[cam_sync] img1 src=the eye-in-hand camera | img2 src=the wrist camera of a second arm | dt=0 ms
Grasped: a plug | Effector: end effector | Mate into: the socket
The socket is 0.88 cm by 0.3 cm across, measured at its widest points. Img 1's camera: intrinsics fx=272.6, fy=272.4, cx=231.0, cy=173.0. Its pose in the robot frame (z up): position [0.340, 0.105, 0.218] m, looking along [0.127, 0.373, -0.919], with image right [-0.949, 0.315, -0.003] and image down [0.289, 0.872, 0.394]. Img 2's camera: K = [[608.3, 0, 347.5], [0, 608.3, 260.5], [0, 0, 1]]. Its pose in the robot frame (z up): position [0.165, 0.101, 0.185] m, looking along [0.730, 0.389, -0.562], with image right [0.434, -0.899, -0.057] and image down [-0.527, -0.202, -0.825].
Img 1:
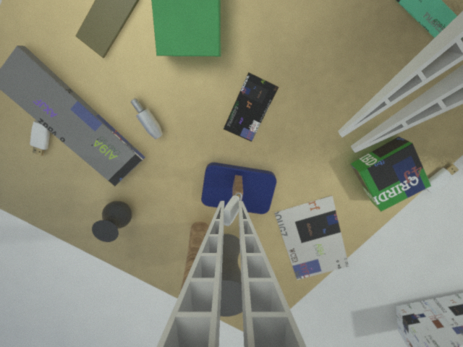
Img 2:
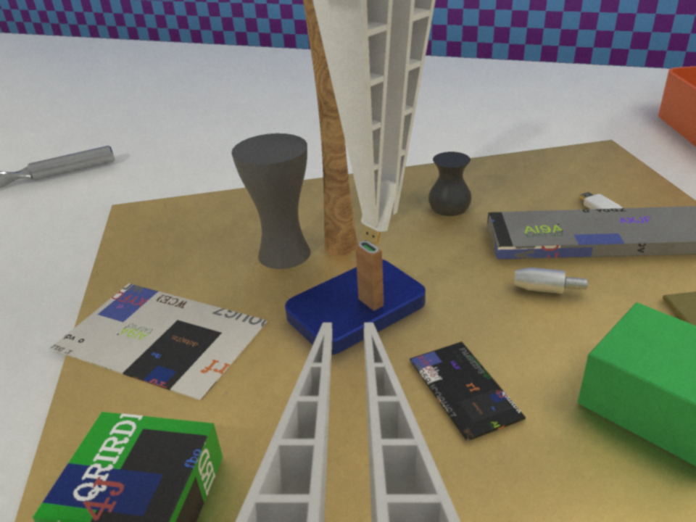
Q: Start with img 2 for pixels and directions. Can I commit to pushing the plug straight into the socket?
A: No. Swing the plug's back end 14° left and 10° toward the camera, pivoting on its tip. Twist it 10° clockwise, as seen from its back end. Shift the plug 1.1 mm left and 1.6 mm away from the camera. Then slide it straight in.
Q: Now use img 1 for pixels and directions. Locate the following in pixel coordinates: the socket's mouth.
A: (237, 199)
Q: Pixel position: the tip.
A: (238, 199)
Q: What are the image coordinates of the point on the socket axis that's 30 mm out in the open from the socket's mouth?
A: (238, 221)
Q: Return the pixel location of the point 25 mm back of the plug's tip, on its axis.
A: (228, 215)
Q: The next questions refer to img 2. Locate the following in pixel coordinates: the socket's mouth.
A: (368, 246)
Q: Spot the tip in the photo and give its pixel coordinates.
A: (370, 241)
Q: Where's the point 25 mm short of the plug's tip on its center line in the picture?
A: (382, 186)
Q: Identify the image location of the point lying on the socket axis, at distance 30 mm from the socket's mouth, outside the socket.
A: (365, 185)
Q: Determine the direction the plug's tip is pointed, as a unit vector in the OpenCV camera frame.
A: [-0.18, 0.90, 0.40]
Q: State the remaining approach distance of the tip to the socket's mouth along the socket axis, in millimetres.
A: 3.8 mm
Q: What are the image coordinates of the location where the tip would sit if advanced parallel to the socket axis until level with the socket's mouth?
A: (371, 248)
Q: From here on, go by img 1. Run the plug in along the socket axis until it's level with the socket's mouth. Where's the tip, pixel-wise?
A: (238, 197)
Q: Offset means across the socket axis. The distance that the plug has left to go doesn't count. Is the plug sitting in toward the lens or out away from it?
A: in
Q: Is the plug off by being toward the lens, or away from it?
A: Toward the lens, 1.8 mm.
